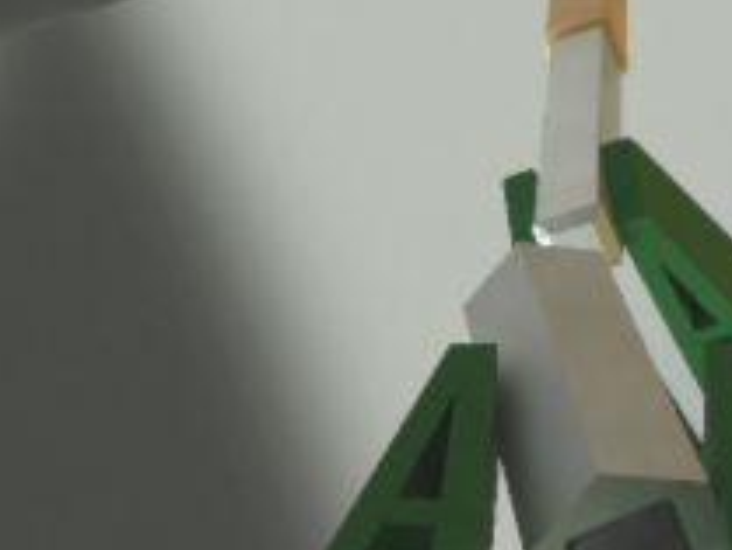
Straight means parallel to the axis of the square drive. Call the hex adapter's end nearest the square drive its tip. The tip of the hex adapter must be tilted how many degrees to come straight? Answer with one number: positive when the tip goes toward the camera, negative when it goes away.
+4°

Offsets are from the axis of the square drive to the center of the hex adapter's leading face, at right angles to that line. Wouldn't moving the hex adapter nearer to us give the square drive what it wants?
No

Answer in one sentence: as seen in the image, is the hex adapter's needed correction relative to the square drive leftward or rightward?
Its needed correction is rightward.

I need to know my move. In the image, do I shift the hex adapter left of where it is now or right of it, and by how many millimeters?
Right of it, 3.4 mm

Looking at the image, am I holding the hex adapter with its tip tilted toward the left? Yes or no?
Yes

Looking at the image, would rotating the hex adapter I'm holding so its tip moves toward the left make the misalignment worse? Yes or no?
Yes
